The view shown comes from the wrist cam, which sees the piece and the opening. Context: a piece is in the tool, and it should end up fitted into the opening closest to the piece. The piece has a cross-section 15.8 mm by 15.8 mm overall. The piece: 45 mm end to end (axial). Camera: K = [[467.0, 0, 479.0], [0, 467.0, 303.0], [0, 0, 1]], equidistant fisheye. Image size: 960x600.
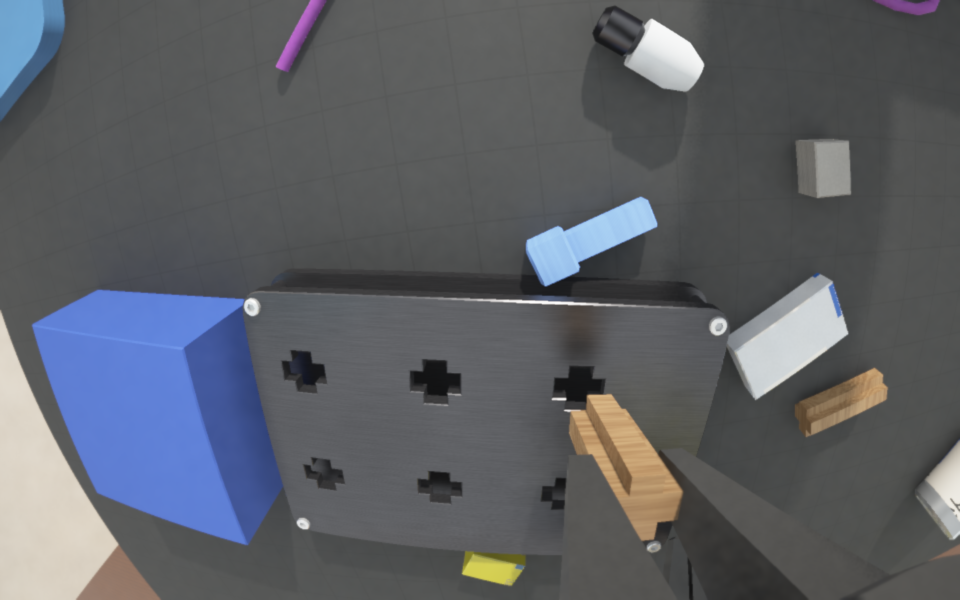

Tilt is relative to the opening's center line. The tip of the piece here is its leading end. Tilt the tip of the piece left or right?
Right

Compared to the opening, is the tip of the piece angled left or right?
Left.

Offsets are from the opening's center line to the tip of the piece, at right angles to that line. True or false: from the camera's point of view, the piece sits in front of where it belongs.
True

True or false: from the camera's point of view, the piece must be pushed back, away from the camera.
True

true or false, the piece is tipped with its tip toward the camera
false

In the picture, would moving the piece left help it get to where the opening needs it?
Yes
